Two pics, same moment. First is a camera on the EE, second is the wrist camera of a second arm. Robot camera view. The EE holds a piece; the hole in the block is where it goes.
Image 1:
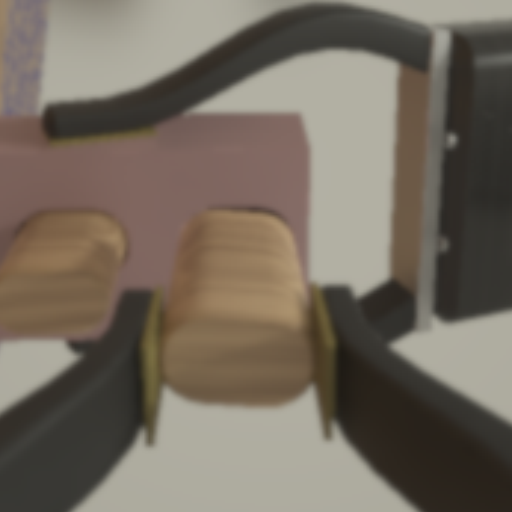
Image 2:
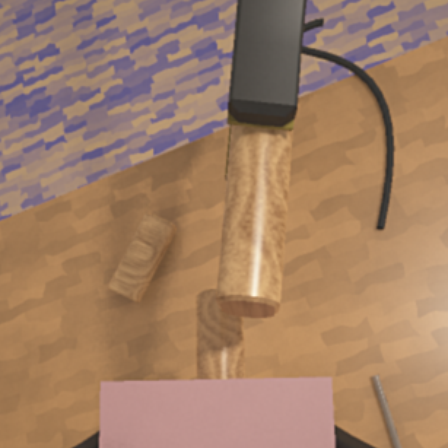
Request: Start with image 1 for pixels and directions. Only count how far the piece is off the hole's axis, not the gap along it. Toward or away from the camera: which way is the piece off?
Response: Toward the camera
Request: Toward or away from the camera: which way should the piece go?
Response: Away from the camera
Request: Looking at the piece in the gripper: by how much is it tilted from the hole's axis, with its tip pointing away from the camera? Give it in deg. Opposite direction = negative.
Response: 6.1
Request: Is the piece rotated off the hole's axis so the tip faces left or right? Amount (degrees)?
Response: left, 0.1°
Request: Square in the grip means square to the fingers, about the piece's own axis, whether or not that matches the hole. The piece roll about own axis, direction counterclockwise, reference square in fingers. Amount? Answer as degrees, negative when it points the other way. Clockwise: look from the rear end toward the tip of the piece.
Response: -5.9
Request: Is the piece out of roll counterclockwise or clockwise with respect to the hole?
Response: clockwise
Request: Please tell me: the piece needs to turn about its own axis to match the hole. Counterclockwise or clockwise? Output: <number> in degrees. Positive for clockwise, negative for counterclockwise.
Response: -5.9
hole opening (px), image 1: [236, 242]
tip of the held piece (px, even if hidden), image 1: [236, 245]
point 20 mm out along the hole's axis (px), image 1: [236, 274]
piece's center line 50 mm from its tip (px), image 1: [237, 325]
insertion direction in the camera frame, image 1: [-0.04, -0.32, 0.95]
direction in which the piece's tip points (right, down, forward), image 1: [-0.04, -0.22, 0.97]
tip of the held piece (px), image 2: [248, 310]
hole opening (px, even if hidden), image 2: [222, 380]
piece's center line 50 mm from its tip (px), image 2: [261, 145]
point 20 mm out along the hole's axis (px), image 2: [220, 309]
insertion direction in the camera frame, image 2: [0.02, 0.99, -0.12]
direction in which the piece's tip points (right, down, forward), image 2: [-0.08, 0.99, -0.12]
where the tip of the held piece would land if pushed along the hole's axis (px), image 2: [249, 380]
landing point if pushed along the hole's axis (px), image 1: [236, 215]
